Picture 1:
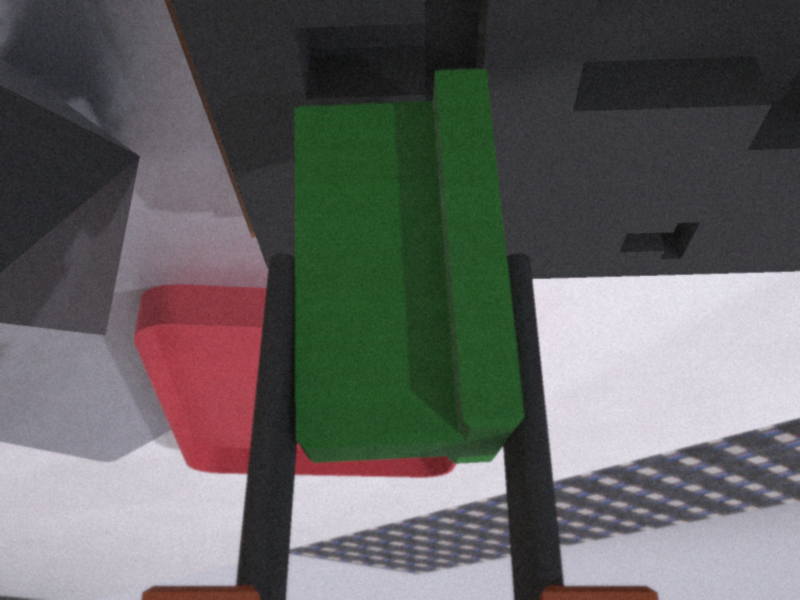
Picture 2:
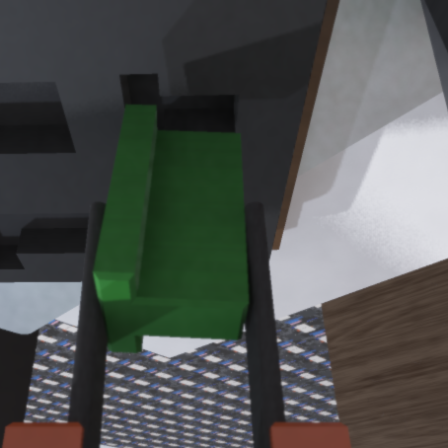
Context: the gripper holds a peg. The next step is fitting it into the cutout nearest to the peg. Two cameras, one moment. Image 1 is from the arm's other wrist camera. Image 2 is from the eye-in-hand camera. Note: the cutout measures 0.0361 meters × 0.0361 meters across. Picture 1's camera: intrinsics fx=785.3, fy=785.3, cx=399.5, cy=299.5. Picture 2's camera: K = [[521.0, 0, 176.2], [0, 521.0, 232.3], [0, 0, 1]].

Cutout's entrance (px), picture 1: x=391, y=62
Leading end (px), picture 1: x=388, y=123
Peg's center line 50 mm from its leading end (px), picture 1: x=402, y=381
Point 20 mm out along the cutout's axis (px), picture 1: x=392, y=141
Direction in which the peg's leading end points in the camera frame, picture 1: [-0.05, -0.93, 0.35]
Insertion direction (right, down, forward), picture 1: [-0.01, -0.88, 0.48]
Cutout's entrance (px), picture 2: x=181, y=117
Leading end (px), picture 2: x=183, y=149
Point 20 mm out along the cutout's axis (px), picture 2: x=181, y=164
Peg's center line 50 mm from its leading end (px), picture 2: x=175, y=281
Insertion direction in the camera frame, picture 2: [0.01, -0.84, 0.55]
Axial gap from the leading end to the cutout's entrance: 15 mm
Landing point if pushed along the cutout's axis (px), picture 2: x=184, y=115
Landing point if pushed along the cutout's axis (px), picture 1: x=388, y=65

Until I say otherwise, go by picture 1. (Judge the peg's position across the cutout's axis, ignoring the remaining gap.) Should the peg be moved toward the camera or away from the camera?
toward the camera

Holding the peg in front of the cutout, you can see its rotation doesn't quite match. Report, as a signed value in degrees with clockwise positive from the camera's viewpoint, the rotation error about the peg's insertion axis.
+2 degrees

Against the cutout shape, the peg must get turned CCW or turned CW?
CCW

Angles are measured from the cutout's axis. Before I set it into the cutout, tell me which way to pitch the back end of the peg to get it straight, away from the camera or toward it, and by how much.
Toward the camera by 8°

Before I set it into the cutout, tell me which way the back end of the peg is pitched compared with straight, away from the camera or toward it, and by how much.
Away from the camera by 8°
